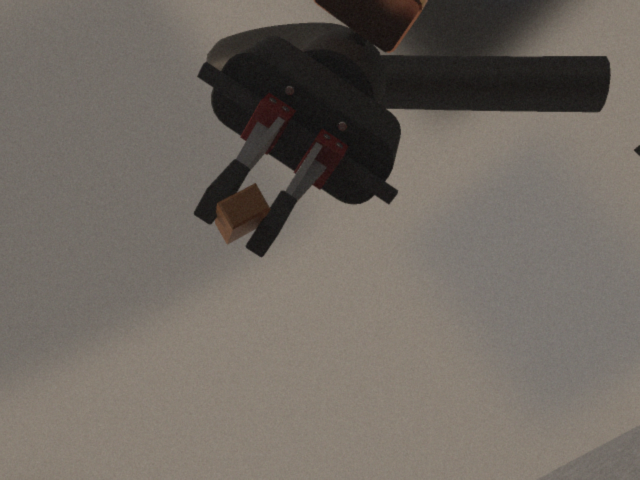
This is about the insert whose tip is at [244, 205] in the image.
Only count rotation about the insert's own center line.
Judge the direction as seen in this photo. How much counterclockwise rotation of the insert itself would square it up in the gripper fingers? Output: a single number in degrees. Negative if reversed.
28
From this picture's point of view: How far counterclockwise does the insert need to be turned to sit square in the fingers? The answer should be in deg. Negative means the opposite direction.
28
